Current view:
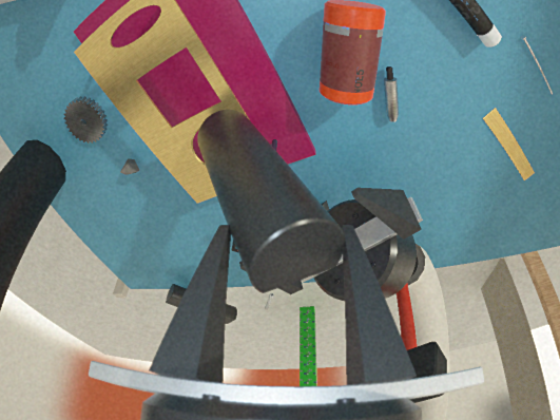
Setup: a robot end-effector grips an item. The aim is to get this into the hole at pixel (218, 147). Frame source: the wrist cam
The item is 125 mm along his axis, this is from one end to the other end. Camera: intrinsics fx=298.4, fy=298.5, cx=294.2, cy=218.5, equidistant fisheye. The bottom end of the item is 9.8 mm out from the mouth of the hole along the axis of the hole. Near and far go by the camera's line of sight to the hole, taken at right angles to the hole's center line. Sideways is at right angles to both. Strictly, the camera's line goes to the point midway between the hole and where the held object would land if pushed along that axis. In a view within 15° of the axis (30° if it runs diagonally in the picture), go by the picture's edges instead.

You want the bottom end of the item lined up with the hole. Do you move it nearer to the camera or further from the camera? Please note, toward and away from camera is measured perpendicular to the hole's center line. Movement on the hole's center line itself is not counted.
Further
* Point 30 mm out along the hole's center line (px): (209, 173)
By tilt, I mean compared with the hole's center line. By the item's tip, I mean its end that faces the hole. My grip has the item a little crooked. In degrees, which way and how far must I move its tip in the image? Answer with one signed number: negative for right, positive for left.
-18°
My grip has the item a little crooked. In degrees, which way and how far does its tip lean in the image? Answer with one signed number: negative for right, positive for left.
18°
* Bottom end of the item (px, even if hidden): (225, 136)
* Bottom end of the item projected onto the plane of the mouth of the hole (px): (228, 128)
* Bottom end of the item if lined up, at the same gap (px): (215, 155)
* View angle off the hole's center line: 37°
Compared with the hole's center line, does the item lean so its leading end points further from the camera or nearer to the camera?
Further
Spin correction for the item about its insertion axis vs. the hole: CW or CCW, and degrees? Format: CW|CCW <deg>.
CCW 23
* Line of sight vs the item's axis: 25°
